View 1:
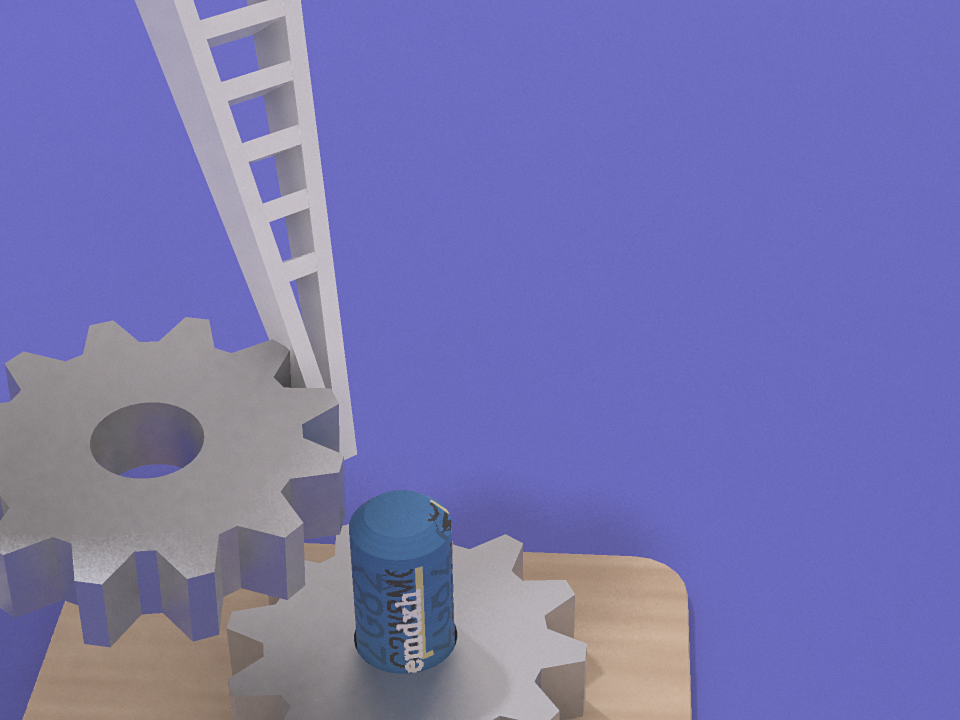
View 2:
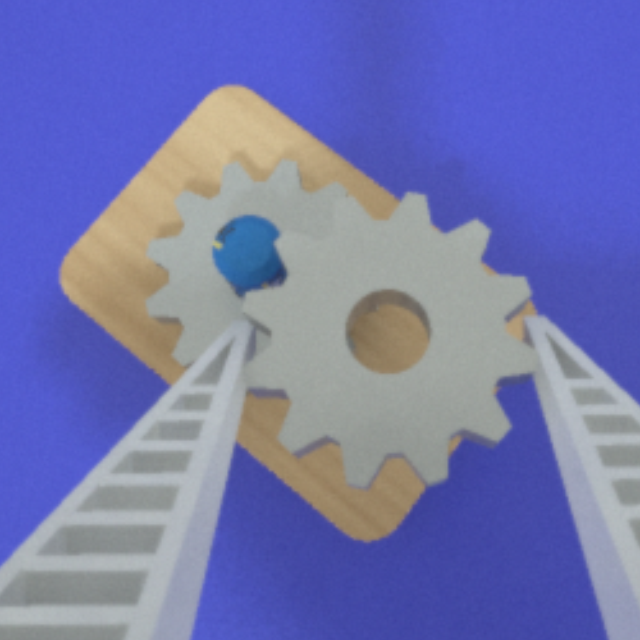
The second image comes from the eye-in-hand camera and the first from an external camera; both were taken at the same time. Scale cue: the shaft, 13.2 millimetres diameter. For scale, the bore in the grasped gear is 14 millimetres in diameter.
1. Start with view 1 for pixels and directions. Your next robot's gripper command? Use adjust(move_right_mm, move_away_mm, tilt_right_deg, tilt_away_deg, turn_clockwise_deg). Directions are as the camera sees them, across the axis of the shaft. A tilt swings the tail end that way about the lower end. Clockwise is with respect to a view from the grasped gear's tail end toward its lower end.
adjust(30.9, -5.1, -2, 4, 0)
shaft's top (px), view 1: x=399, y=513
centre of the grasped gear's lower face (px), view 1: x=153, y=501
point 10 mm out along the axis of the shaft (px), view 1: x=396, y=452
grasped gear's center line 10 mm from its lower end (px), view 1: x=147, y=444
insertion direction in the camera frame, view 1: [0.01, 0.80, 0.59]
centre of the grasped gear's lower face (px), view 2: x=388, y=344
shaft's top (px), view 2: x=246, y=247
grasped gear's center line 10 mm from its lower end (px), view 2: x=388, y=331
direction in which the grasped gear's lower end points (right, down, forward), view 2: [0.04, 0.37, 0.93]
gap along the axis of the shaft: 0.0020 m
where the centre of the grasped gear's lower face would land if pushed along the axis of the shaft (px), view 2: x=388, y=345
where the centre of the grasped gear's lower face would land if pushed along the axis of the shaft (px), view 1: x=155, y=513
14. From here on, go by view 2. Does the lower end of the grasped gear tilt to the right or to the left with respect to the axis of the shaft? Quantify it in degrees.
0 degrees
